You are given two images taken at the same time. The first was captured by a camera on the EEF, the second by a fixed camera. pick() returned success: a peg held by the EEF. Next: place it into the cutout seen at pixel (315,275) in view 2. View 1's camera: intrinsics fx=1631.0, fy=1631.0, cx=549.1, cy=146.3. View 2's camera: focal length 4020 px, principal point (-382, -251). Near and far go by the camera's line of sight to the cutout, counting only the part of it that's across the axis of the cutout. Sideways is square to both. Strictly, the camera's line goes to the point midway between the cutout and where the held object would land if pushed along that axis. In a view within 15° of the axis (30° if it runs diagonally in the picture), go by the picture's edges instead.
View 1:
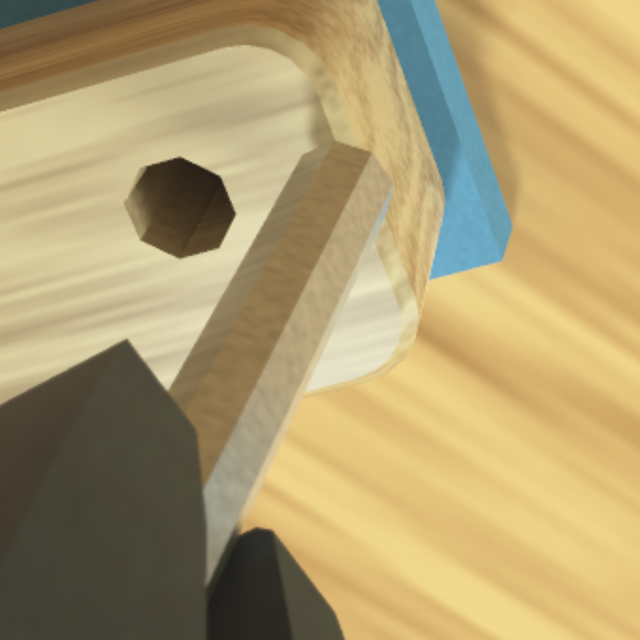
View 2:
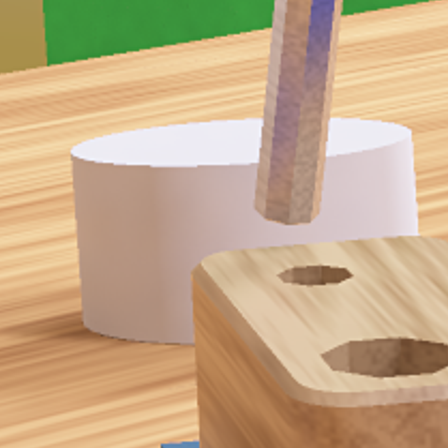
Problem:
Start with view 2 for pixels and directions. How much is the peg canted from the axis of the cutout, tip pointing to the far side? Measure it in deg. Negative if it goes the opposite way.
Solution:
8
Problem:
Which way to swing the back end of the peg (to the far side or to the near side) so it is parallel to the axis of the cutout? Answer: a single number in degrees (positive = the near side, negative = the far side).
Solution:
-8
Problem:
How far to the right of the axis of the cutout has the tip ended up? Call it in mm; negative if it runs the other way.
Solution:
-3
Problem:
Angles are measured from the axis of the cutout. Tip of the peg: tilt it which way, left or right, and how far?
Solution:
8° to the right
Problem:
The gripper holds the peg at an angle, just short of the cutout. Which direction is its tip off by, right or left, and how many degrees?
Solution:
Left, 8 degrees
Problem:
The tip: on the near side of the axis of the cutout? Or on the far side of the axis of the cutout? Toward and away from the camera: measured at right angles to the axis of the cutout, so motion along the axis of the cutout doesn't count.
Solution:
far side
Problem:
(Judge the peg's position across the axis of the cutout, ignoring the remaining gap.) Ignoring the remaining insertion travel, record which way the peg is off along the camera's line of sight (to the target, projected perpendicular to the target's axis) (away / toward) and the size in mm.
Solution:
Away, 13 mm
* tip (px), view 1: (345, 182)
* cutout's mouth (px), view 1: (179, 208)
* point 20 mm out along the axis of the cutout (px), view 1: (102, 340)
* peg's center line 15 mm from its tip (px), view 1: (281, 307)
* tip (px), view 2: (286, 213)
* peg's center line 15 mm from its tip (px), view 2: (299, 89)
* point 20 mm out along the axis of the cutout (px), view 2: (306, 96)
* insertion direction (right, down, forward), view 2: [0.07, 0.99, 0.13]
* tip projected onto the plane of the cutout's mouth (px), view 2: (287, 243)
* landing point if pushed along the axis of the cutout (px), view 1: (352, 163)
